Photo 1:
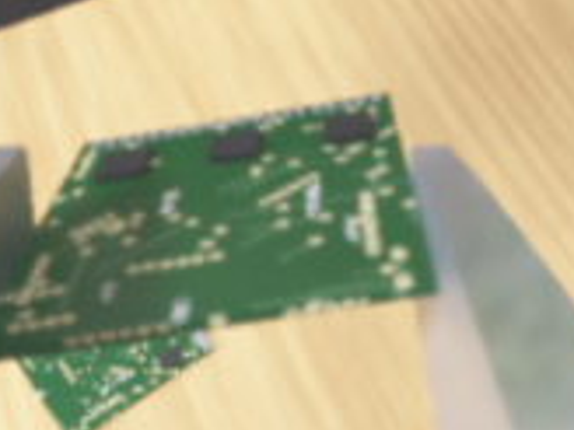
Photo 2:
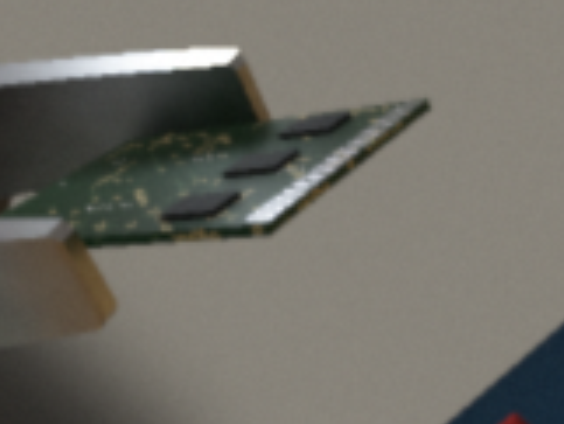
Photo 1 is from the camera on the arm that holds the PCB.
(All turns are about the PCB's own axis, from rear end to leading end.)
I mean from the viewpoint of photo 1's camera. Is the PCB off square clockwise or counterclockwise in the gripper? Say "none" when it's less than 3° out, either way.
Counterclockwise
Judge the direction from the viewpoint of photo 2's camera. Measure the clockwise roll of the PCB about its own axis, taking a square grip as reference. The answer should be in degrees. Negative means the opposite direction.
10
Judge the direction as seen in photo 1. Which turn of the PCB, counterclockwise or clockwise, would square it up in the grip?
Clockwise
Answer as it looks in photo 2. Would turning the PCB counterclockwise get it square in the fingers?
Yes
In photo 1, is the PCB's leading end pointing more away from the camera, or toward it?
Away
